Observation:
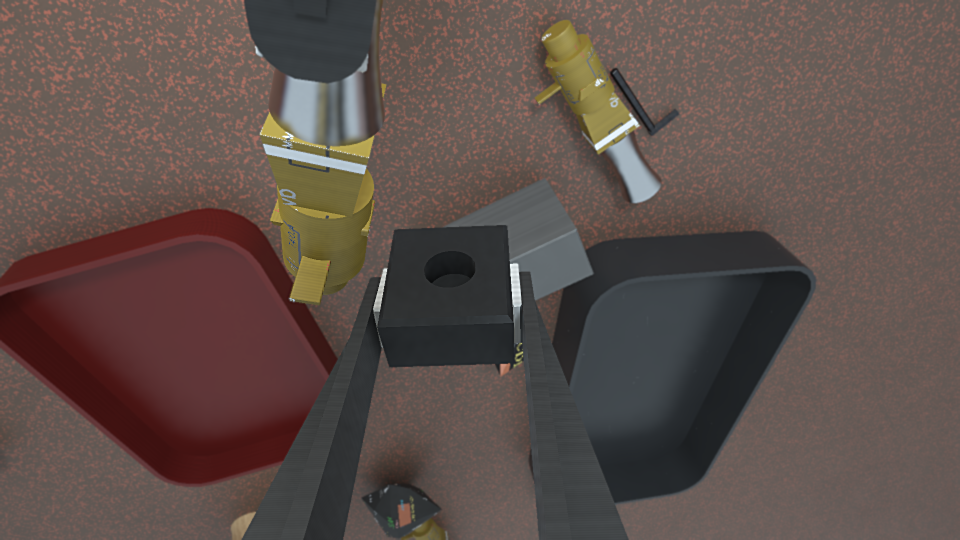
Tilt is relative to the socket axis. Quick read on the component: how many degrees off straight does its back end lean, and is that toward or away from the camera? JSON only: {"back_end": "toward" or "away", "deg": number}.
{"back_end": "toward", "deg": 14}

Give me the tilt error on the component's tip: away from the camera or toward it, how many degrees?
Away from the camera, 14°

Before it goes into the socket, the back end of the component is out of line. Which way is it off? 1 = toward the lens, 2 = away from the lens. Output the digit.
1

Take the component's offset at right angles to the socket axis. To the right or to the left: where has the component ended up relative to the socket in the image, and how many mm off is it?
To the left, 26.9 mm

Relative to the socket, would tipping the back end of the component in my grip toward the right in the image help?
No
